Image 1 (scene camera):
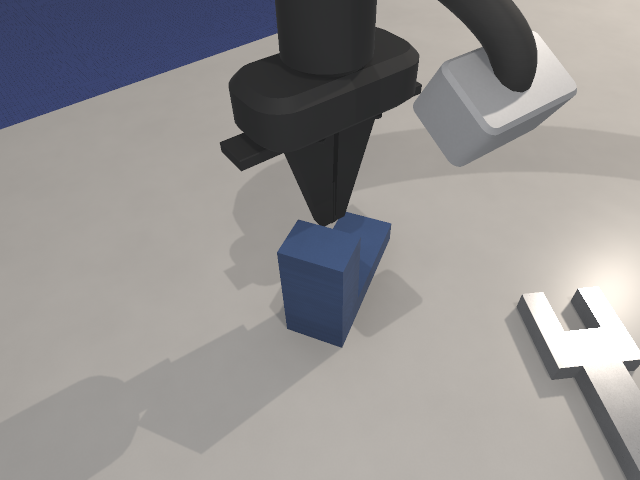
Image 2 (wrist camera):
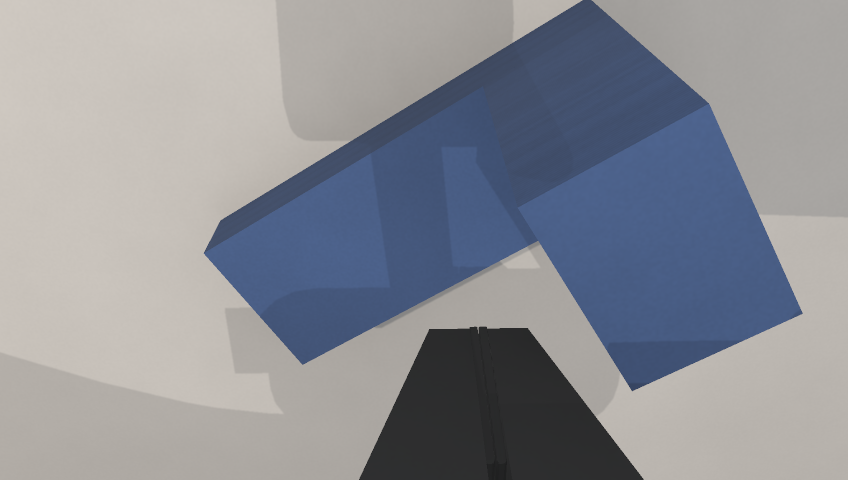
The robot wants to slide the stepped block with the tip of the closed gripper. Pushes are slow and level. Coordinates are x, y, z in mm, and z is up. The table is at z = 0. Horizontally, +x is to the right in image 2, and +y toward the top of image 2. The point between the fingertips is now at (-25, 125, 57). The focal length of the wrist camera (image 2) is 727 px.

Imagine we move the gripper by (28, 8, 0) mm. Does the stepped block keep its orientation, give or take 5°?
No.

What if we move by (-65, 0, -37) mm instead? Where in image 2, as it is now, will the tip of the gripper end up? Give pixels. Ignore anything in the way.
(161, 244)

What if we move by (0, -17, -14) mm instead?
(468, 368)
